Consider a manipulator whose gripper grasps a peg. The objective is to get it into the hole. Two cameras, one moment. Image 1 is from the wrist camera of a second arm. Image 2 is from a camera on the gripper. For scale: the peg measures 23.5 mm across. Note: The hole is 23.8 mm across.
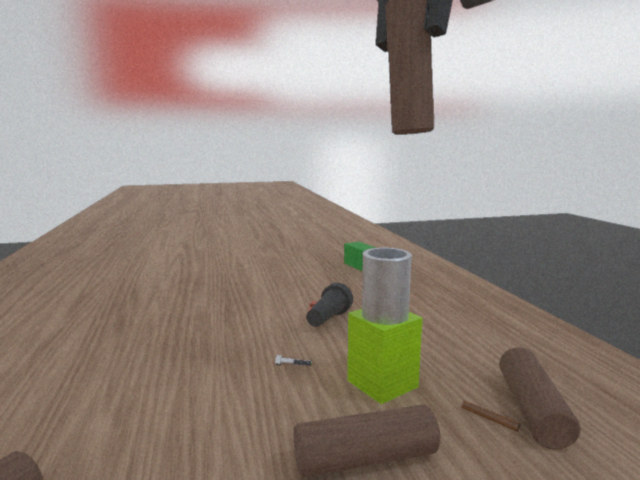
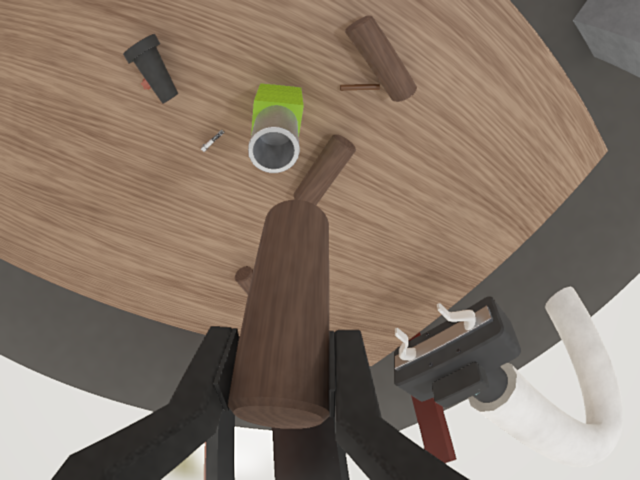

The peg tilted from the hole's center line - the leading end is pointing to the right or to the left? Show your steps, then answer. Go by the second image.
Leading end at [297, 223]
50 mm back along its center line: [284, 347]
If it were straight, that would be at [305, 347]
The difference has a component of 21.2 px to the left
At about 3.87 px/mm, that's 21.2 / 3.87 = 5.5 mm
Its tail end leans asin(5.5 / 50) = 6° that way, so its leading end points to the right
Answer: right

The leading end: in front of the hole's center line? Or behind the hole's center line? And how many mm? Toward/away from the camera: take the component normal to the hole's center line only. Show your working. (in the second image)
The second image: leading end at [297, 223], hole at [273, 151]
The first image: leading end at [413, 133], hole at [387, 253]
Let g be the gap along the axis, d the offset away from the second image's camera, and s the offset to the right in the second image
s ≈ 10.9 mm
In the second image it looks 25.5 mm out along the axis: 0.44 g + 0.9 d - 0.06 s = 25.5
In the first image it looks 67.4 mm out along the axis: 0.97 g - 0.2 d - 0.17 s = 67.4
Solving: g = 70.3 mm, d = -5.3 mm
Answer: in front, 5.3 mm
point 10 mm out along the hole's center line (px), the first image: [387, 237]
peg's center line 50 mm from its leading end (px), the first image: [409, 38]
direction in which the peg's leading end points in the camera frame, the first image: [0.07, 0.99, 0.15]
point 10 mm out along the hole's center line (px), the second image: [272, 159]
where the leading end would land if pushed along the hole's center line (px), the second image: [293, 142]
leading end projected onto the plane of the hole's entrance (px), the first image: [407, 255]
